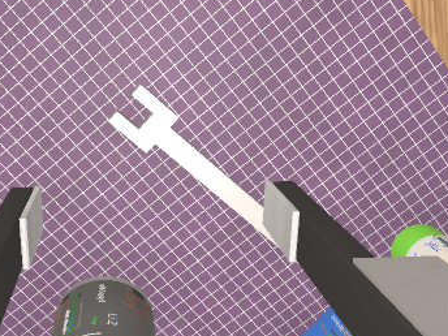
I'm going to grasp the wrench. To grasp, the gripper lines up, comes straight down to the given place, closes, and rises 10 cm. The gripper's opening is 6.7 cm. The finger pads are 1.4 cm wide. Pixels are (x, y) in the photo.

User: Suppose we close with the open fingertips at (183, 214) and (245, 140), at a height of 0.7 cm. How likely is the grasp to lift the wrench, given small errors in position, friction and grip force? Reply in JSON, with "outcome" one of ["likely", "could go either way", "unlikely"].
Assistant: {"outcome": "could go either way"}
